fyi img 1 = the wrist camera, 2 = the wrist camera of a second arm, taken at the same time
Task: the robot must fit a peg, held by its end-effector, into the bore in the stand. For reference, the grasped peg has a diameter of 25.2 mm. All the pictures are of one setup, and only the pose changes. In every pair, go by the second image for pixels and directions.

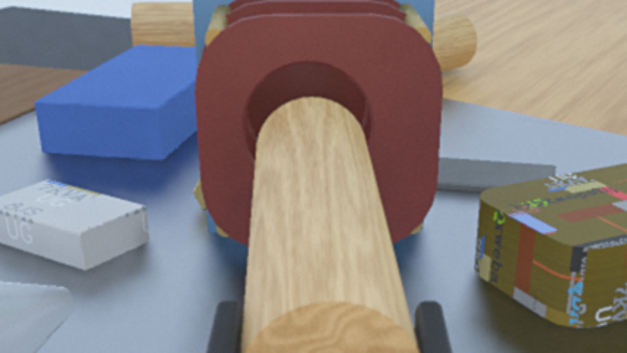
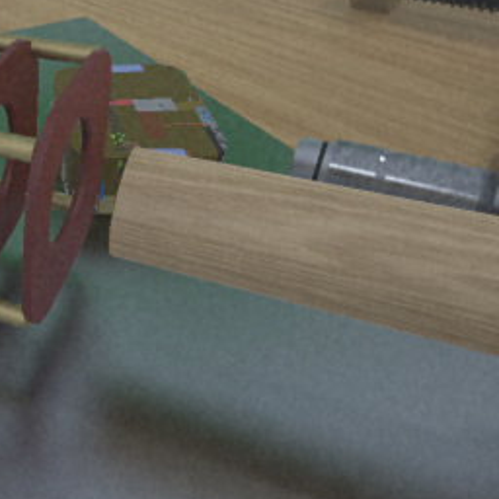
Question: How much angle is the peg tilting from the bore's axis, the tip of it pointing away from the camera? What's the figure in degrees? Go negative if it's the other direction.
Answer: 0
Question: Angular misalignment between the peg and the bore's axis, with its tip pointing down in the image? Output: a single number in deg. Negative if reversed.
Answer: 0
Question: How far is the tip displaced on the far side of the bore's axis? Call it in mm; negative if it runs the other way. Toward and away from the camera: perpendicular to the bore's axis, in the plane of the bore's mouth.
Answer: +2
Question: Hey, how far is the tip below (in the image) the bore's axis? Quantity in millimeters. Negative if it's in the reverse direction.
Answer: +1
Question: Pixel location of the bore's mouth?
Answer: x=71, y=183
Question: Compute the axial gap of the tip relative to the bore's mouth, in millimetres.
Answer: 12 mm

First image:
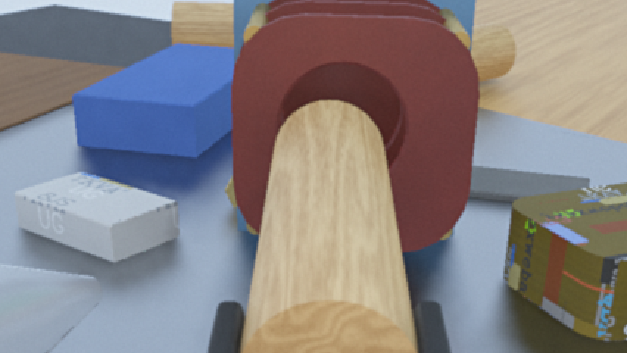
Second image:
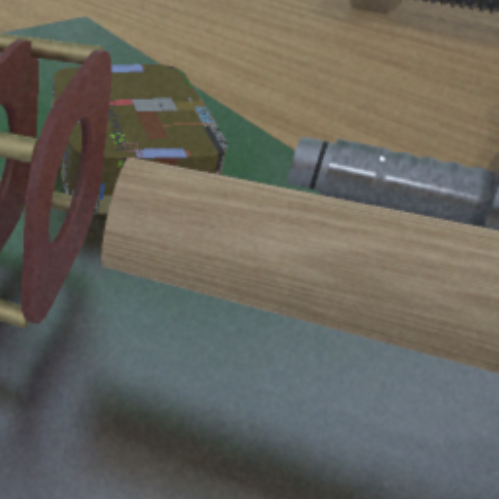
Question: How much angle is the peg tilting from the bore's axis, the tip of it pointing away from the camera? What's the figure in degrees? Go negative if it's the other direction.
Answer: 0
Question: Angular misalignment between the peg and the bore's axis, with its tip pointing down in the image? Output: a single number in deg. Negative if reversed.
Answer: 0
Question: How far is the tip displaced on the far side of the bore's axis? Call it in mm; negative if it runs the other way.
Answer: -1
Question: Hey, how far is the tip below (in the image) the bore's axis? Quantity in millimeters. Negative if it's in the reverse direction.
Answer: +4
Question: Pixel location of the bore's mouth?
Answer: x=71, y=183
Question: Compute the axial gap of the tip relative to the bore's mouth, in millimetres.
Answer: 12 mm

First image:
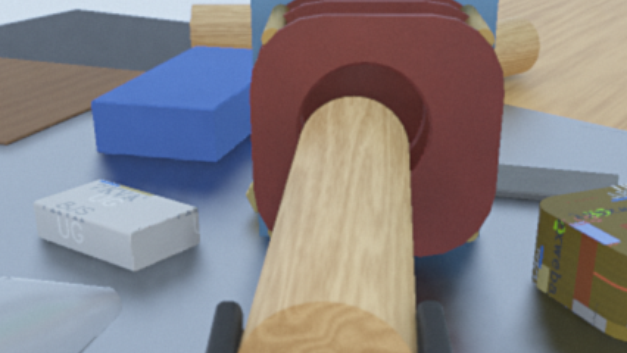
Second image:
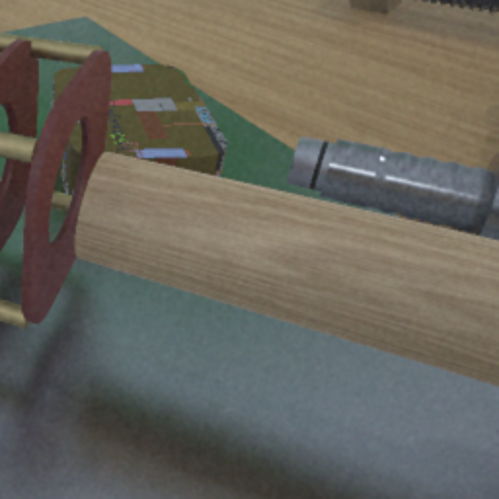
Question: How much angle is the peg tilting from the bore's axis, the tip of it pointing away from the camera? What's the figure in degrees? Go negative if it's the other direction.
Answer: +2
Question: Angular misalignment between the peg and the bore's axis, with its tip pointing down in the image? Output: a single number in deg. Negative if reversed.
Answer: -2
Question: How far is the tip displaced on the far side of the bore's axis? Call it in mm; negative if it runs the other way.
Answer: 0
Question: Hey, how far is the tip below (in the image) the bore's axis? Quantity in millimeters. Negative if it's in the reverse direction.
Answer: +4
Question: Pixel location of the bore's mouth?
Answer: x=71, y=183
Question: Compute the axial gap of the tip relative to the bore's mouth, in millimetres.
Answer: 6 mm

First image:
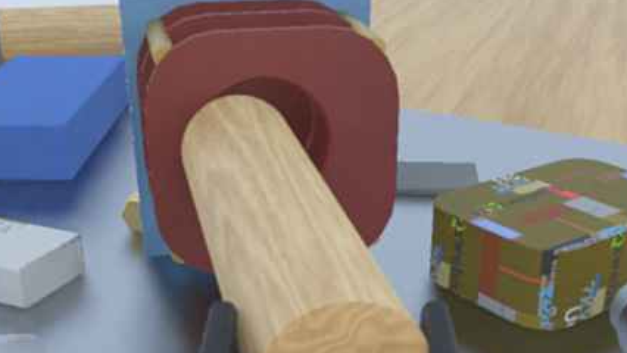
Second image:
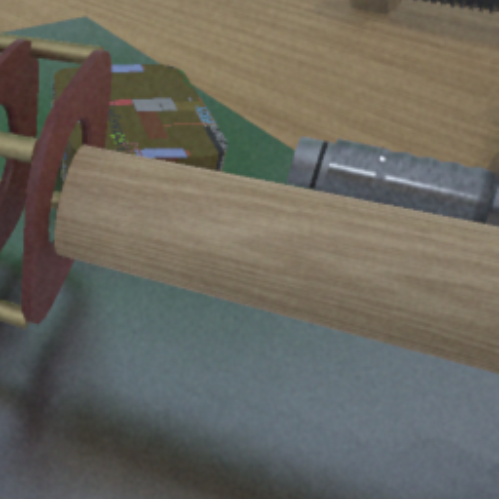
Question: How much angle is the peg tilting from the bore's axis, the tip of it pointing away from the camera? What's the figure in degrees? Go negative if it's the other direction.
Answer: 0
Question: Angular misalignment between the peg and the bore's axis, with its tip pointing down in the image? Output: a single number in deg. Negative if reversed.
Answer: 0
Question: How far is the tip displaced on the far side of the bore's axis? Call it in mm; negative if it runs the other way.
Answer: -5
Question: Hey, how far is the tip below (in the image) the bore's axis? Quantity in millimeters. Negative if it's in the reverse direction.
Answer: +4
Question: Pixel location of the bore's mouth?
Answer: x=71, y=183
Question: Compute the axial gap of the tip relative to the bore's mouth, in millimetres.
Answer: 2 mm

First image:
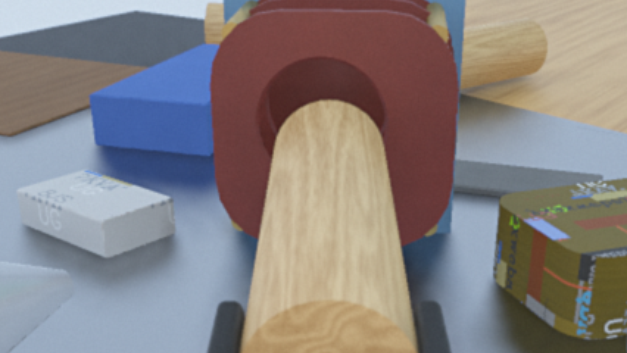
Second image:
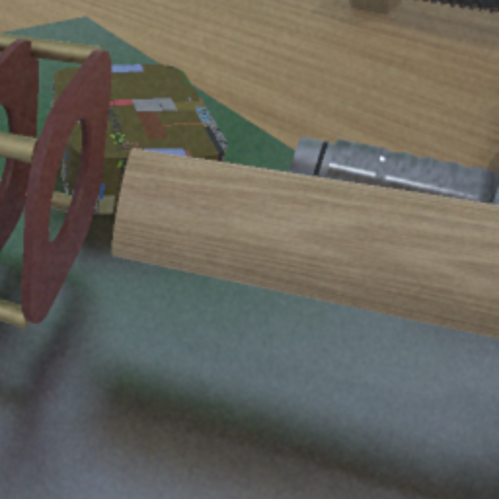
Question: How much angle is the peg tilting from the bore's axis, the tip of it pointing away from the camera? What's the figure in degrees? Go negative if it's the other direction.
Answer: -4
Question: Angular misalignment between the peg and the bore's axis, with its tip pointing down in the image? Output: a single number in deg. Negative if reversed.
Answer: +2
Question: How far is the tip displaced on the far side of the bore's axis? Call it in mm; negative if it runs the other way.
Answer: +4
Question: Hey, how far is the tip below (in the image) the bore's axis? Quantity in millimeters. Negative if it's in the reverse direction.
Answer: +2
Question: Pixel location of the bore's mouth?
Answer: x=71, y=183
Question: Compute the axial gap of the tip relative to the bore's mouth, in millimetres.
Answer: 11 mm
